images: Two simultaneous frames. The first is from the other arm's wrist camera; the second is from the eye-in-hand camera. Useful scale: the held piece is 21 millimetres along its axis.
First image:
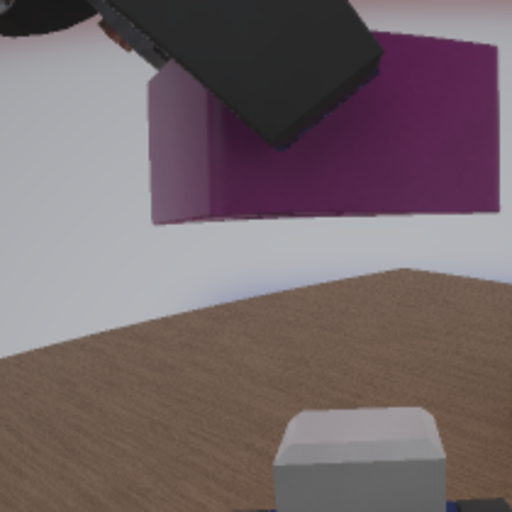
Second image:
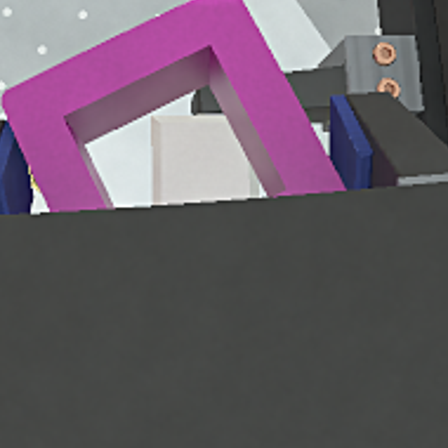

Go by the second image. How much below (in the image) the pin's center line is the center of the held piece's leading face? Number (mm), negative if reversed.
5.2

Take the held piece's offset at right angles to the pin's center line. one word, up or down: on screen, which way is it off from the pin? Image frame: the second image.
down

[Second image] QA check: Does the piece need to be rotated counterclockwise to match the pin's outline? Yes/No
No

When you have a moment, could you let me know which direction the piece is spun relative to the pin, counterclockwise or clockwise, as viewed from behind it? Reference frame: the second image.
Counterclockwise

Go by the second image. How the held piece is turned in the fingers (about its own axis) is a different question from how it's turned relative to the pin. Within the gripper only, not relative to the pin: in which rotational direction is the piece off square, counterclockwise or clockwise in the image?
Counterclockwise

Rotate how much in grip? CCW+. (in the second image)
-23°

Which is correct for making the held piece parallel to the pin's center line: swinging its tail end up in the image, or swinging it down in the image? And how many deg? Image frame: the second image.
1° down

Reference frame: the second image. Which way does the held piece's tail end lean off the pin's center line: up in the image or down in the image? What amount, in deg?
1° up
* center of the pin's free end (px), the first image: [359, 423]
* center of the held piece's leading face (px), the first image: [311, 215]
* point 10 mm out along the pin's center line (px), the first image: [355, 348]
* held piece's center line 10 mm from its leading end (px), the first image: [310, 141]
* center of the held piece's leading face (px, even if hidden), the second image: [177, 175]
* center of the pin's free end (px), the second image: [205, 165]
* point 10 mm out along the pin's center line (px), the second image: [206, 158]
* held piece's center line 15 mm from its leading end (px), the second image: [174, 160]
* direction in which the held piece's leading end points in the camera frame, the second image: [0.01, 0.21, 0.98]
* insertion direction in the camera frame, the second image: [0.00, 0.19, 0.98]
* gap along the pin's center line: 27.4 mm
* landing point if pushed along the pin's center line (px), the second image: [179, 192]
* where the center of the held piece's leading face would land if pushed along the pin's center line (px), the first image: [323, 416]
